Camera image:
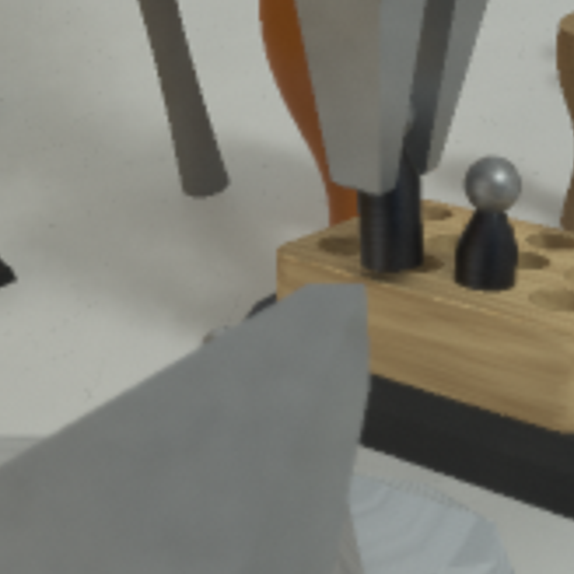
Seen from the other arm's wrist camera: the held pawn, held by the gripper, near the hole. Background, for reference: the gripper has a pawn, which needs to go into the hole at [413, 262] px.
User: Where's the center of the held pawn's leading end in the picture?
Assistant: (392, 264)
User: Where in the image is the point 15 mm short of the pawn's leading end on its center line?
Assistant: (390, 209)
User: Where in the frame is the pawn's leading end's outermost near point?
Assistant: (391, 272)
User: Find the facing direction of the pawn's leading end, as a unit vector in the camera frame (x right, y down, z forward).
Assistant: [0.02, 0.95, 0.32]
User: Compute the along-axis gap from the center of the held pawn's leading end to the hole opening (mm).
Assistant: 3.4 mm
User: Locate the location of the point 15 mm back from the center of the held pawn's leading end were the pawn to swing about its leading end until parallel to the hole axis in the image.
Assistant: (395, 209)
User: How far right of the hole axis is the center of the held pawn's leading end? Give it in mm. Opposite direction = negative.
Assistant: -5.5
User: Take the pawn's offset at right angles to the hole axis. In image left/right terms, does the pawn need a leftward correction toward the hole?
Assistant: No
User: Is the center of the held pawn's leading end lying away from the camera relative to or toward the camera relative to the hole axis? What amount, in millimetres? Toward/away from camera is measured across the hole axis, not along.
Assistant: Can't tell exactly from this view: probably between 16.0 mm toward and 3.0 mm toward. I'd look again from closer, or from another side.
